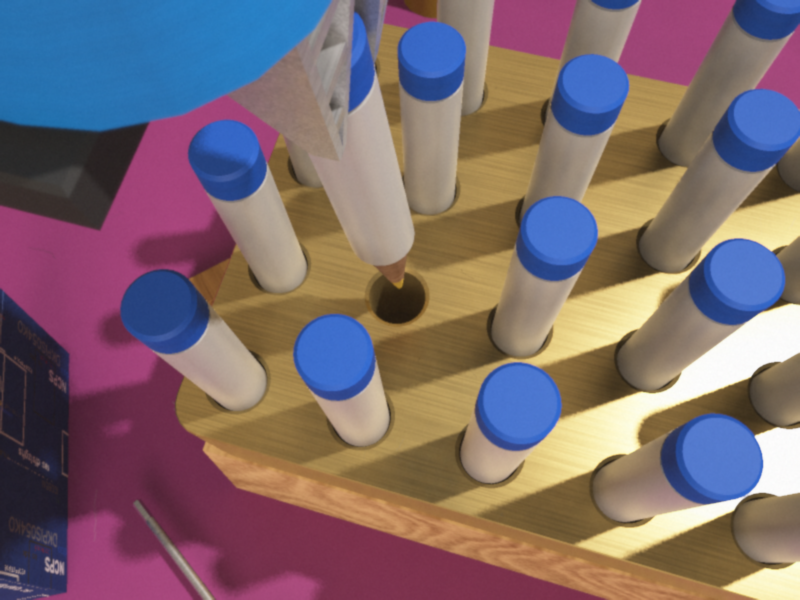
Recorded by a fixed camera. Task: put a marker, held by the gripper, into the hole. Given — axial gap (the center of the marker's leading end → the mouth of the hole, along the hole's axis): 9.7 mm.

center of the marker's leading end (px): (399, 285)
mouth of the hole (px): (397, 295)
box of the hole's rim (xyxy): [368, 269, 425, 322]
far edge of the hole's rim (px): (394, 269)
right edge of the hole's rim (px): (425, 293)
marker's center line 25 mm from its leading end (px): (388, 253)
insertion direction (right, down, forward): [0.04, 0.35, 0.94]
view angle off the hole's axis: 20 deg
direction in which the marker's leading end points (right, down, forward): [0.13, 0.34, 0.93]
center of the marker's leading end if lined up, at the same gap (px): (395, 284)
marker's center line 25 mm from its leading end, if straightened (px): (396, 252)
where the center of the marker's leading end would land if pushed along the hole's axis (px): (400, 296)
